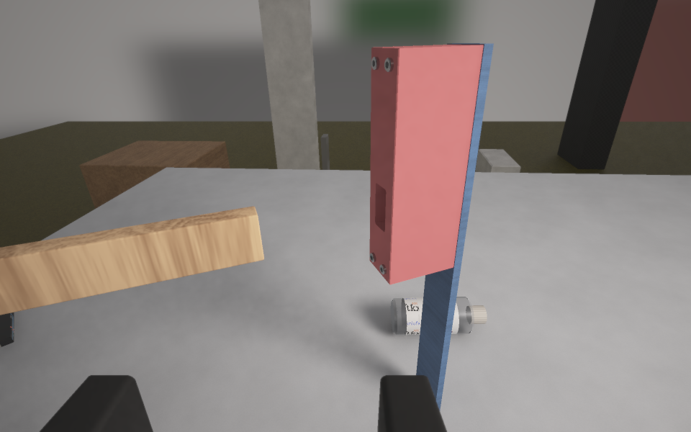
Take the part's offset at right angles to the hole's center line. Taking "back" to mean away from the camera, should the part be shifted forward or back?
back
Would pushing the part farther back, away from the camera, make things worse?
No
